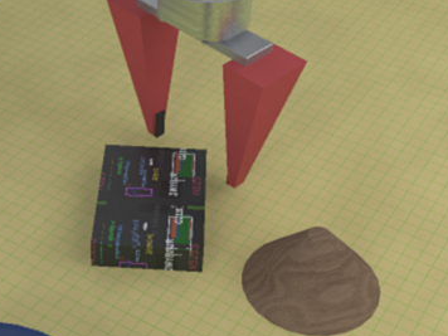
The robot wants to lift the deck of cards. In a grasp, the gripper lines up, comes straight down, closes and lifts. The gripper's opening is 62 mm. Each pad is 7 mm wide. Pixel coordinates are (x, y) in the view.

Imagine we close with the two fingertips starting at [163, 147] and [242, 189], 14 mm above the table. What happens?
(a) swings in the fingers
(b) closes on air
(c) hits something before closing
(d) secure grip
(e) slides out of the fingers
e
